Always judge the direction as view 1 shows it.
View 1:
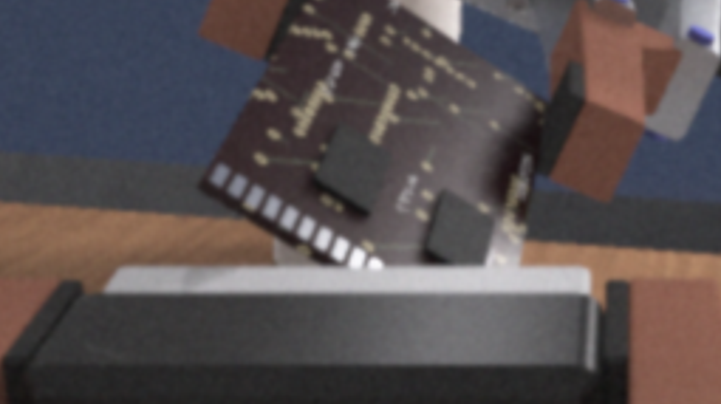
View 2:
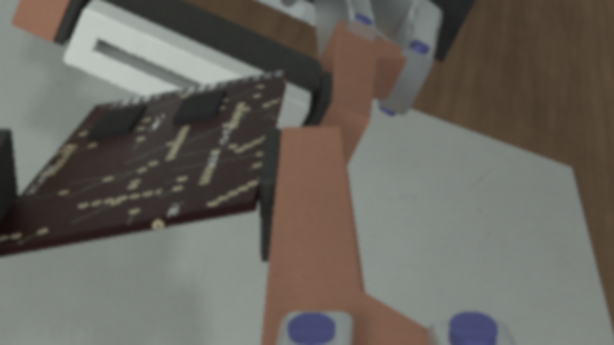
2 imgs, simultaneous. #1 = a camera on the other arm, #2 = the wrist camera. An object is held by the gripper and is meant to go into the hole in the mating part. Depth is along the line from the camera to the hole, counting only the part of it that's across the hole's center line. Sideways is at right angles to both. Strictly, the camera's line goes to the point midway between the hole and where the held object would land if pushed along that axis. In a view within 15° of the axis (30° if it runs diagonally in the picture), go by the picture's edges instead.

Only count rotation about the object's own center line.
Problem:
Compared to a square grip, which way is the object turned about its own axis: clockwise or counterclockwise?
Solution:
Clockwise
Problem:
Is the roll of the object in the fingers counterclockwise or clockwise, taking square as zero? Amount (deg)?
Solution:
11 degrees clockwise
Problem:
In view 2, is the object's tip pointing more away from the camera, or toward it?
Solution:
Away
